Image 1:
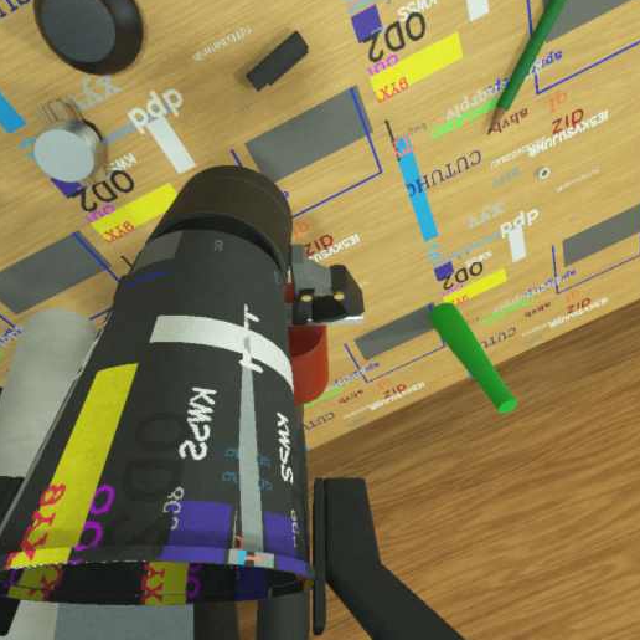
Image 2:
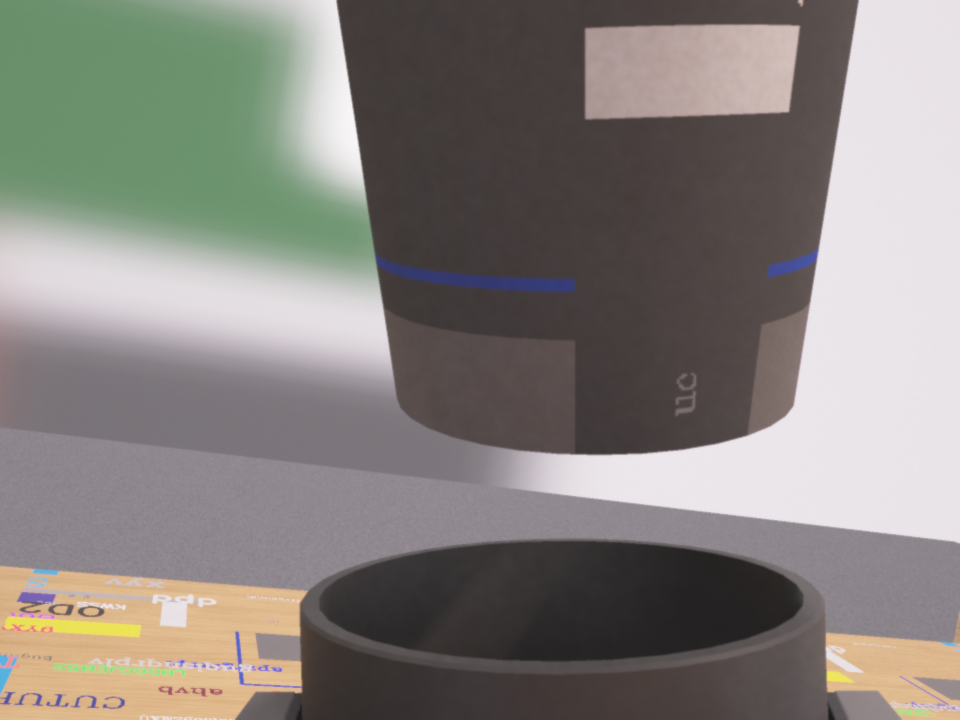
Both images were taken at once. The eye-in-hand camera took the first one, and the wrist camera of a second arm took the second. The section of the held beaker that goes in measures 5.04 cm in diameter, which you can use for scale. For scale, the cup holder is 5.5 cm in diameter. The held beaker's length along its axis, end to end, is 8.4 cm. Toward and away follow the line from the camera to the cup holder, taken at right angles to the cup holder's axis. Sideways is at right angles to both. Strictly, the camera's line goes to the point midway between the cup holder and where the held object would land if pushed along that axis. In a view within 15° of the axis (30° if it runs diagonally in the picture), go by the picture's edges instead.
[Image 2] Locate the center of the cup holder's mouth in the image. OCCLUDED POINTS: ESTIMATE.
x=556, y=586
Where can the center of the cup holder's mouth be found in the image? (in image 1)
x=214, y=278
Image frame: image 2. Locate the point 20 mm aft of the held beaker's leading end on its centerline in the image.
x=591, y=232
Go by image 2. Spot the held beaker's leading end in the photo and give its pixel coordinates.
x=591, y=386
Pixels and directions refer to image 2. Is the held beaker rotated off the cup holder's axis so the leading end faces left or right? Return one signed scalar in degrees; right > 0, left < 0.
-1
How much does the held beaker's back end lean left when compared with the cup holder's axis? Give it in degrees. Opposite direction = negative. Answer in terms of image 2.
-1
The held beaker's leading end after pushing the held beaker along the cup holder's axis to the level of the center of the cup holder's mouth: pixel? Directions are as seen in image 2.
x=596, y=562
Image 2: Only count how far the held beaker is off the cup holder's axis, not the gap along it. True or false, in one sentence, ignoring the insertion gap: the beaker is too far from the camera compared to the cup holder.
True, it is too far from the camera.
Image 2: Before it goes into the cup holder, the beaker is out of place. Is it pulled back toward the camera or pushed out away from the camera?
Pushed out
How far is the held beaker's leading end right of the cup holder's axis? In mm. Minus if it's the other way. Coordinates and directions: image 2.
5.0
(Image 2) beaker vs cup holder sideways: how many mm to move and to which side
5.0 mm, left
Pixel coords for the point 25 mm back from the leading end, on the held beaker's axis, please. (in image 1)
x=198, y=346
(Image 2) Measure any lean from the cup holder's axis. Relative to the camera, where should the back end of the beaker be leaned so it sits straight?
Away from the camera
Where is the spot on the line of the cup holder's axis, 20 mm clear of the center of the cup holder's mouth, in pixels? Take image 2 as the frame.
x=551, y=415
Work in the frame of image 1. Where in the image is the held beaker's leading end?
x=209, y=283
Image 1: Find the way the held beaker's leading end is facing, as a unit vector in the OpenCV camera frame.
[-0.03, -0.74, 0.68]
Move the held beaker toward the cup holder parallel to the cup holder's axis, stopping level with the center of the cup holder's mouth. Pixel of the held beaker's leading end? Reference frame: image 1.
x=221, y=250
